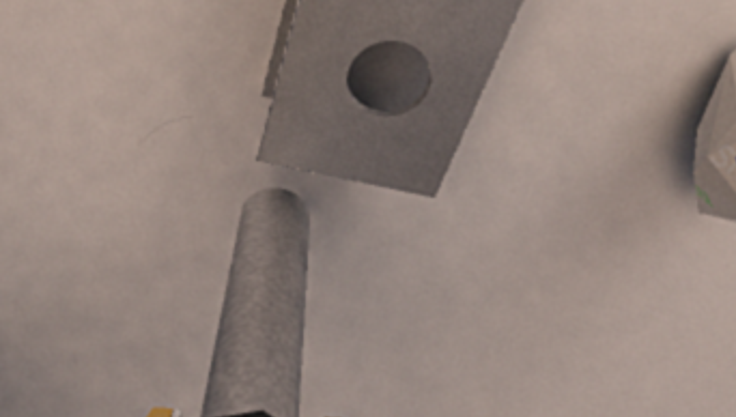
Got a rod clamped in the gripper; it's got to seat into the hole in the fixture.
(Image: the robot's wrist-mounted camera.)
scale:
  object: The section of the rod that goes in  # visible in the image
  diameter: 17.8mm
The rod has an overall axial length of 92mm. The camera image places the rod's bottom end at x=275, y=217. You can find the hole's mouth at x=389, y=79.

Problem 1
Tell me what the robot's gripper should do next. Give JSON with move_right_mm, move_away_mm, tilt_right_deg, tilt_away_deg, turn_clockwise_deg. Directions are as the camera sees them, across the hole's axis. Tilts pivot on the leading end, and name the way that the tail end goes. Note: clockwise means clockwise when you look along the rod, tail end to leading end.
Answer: {"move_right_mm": 29.6, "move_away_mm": -36.9, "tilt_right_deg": 2, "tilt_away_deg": 5, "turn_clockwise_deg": 0}
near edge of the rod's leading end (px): x=272, y=187
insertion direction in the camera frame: [-0.06, -0.60, 0.80]
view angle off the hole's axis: 28.7°
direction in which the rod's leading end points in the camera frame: [-0.02, -0.53, 0.85]
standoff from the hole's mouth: 2.0 mm
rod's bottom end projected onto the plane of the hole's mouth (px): x=275, y=212
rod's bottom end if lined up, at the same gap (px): x=390, y=84
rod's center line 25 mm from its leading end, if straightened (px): x=273, y=284
